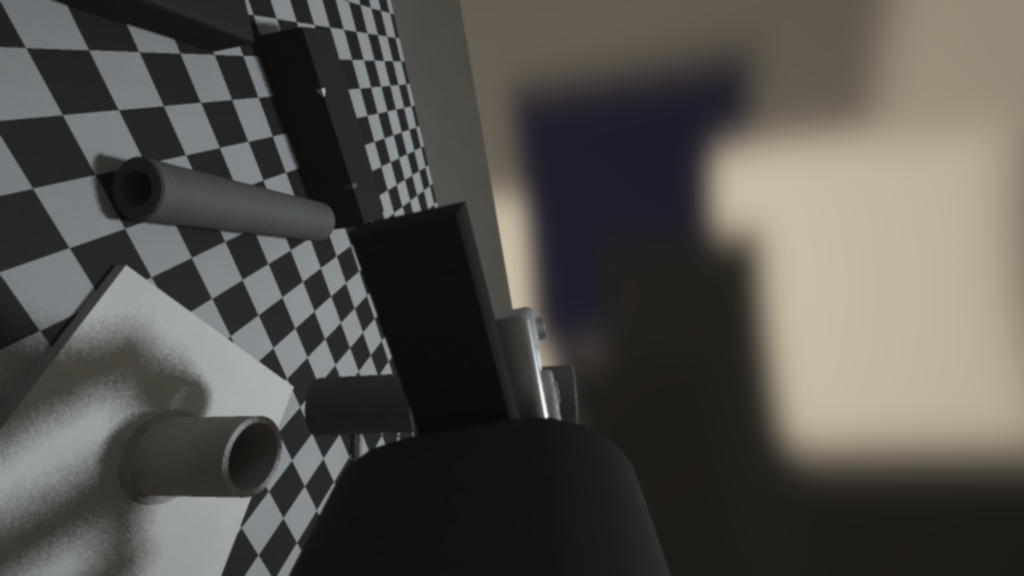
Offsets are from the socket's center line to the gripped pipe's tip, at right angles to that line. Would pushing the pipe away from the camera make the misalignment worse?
Yes

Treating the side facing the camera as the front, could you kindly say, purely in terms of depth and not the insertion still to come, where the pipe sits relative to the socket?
Behind it

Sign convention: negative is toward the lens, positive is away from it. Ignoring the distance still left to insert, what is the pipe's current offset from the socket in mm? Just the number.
11

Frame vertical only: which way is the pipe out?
Toward the top

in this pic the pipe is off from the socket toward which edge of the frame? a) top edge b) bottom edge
a

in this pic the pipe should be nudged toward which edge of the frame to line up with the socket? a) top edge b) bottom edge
b

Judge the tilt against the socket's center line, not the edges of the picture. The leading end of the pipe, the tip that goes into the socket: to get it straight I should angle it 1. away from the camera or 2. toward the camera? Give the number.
1

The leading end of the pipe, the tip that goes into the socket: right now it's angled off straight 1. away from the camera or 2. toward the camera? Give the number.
2

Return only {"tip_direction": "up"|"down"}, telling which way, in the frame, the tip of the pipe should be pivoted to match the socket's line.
{"tip_direction": "up"}

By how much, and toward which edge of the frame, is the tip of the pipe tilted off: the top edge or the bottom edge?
2° toward the bottom edge

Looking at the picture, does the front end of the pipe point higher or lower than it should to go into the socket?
lower
